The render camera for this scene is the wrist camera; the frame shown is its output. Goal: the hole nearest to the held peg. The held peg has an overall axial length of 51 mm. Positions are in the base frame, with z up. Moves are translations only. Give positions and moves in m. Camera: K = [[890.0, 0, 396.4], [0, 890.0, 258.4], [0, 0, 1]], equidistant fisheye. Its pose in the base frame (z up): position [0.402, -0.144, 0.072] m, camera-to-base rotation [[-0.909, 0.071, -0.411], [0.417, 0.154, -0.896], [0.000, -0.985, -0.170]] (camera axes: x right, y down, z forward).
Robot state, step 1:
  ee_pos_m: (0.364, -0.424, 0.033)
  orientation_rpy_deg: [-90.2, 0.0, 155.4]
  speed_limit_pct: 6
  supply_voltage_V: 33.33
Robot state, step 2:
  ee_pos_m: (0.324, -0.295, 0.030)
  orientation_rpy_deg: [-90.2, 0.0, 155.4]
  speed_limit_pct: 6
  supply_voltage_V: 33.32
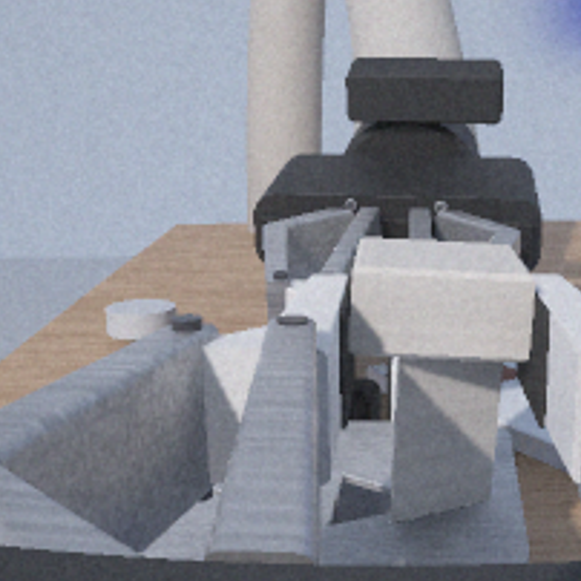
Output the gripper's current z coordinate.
0.030
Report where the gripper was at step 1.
(0.364, -0.424, 0.033)
